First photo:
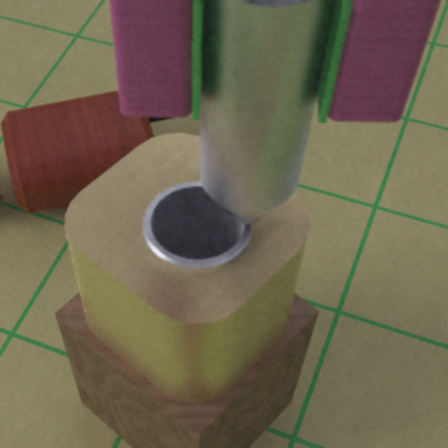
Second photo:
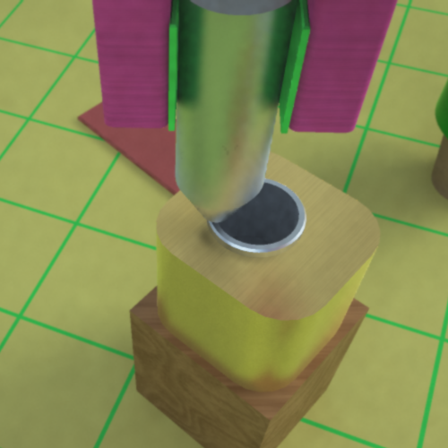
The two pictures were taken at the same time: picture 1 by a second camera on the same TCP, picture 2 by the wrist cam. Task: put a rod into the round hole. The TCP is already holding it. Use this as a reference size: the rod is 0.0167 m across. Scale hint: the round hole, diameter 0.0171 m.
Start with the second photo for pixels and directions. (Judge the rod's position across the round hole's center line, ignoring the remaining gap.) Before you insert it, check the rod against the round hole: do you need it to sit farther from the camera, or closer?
Farther
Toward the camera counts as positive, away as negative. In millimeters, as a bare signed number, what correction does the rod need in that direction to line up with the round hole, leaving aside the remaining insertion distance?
-2.5
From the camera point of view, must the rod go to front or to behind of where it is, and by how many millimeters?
To behind, 2.5 mm
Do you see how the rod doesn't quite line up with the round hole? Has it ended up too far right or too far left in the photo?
It's ended up too far left.
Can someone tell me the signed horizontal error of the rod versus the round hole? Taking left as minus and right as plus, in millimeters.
-8.2 mm
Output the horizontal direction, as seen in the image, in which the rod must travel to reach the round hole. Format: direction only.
right
